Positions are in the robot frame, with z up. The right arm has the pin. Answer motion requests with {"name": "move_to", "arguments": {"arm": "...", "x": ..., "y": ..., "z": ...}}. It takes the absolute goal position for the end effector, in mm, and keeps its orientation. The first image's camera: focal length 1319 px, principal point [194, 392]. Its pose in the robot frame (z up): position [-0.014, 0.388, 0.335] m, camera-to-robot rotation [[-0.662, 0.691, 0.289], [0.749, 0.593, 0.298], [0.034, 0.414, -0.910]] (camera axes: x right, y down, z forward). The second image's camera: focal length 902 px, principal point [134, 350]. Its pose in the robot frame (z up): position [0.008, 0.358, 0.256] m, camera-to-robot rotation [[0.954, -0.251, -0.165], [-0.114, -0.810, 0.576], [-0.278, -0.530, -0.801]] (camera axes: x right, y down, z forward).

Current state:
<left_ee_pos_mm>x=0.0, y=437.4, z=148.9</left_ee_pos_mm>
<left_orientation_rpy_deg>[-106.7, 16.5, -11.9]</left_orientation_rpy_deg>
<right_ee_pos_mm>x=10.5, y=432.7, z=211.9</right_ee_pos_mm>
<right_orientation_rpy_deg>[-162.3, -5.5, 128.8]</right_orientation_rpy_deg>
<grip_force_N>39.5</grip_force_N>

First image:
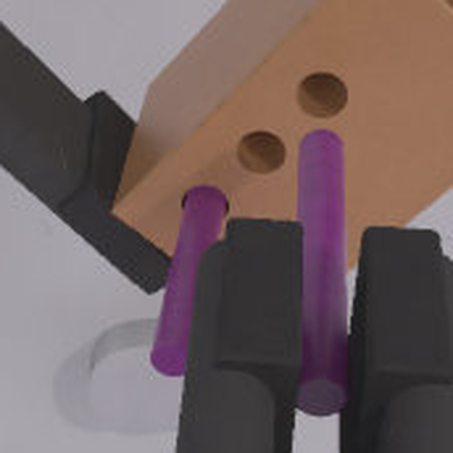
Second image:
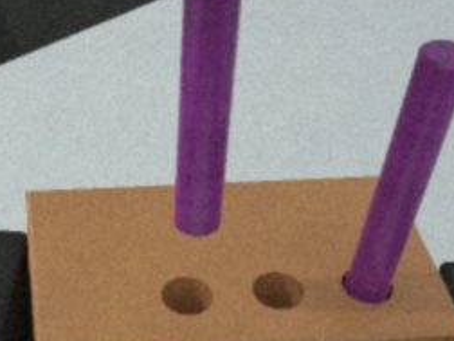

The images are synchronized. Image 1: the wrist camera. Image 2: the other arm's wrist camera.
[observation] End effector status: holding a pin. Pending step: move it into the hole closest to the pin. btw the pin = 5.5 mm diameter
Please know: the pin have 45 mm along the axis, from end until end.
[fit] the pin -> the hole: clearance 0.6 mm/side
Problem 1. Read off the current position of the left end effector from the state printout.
x=0.0, y=437.4, z=148.9
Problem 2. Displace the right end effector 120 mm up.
{"name": "move_to", "arguments": {"arm": "right", "x": 10.5, "y": 432.7, "z": 331.9}}
